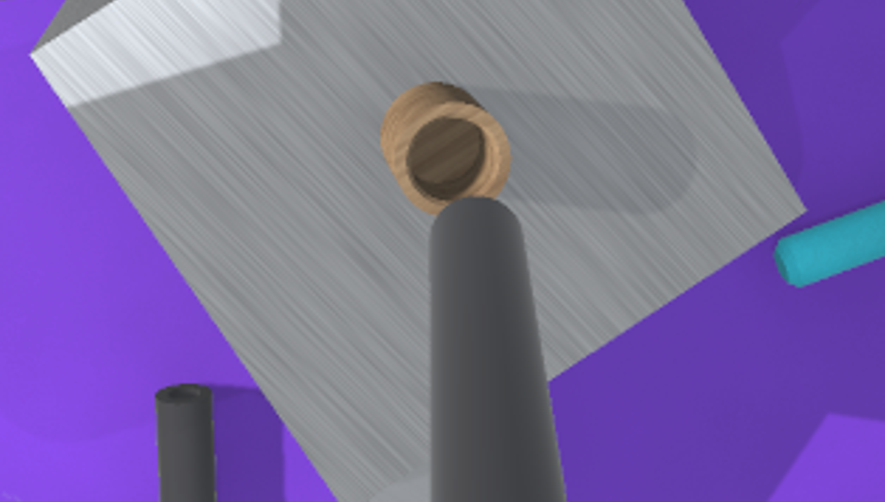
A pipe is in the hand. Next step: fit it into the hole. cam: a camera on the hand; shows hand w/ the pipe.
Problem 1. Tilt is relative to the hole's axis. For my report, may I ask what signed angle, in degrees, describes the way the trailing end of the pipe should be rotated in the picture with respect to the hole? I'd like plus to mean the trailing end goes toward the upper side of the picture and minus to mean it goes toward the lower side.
+6°

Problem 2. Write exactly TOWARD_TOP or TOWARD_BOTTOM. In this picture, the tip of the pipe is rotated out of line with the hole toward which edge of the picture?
TOWARD_TOP

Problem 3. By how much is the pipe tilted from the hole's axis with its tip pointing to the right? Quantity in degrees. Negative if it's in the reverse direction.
+8

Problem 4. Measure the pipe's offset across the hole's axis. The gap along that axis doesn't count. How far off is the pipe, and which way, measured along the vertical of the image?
3 mm toward the bottom

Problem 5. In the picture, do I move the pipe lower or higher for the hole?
Move it higher in the picture.

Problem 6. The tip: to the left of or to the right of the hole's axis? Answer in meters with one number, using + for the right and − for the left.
-0.002
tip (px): (476, 240)
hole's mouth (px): (453, 160)
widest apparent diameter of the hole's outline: 85 px
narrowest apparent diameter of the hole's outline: 82 px
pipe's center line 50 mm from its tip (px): (492, 436)
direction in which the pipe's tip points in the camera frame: [0.00, -0.24, 0.97]
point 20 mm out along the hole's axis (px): (477, 193)
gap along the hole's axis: 0.033 m
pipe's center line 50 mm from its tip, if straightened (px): (569, 381)
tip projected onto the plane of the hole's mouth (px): (436, 180)
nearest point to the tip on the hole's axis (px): (496, 218)
